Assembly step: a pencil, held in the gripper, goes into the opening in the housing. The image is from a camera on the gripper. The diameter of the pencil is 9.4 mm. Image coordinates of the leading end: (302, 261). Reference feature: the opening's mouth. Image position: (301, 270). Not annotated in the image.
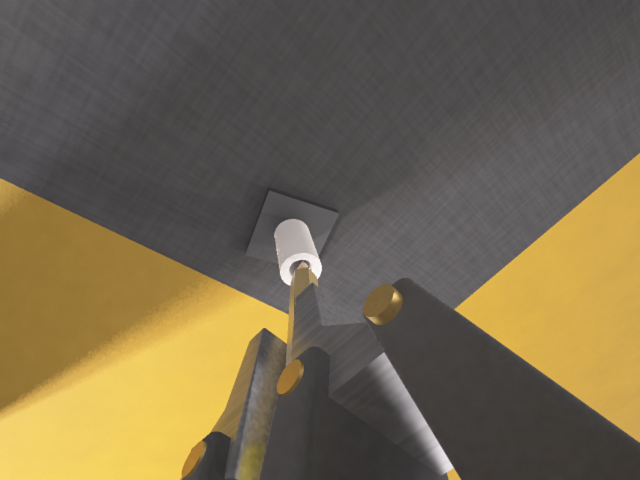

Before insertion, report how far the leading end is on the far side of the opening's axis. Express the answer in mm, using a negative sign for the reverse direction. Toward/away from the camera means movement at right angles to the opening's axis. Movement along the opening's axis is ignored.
-5.5
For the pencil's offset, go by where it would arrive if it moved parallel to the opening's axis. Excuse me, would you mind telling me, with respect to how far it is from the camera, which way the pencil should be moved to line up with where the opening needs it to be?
Farther from the camera
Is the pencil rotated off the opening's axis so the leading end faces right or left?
right
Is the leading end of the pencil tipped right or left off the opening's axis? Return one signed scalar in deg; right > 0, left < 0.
4
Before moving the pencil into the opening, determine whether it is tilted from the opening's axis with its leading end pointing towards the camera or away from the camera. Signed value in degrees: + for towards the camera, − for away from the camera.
-18
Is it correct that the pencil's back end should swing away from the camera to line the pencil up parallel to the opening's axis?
yes
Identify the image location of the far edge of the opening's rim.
(303, 279)
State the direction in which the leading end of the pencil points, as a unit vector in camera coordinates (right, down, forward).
[-0.07, -0.25, 0.97]
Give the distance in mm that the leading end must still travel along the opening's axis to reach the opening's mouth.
1.7 mm
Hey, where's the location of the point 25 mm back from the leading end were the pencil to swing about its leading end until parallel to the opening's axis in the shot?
(314, 302)
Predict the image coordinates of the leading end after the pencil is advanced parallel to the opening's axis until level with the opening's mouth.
(302, 259)
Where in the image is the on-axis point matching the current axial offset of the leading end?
(301, 273)
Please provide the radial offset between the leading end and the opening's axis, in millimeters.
5.7 mm
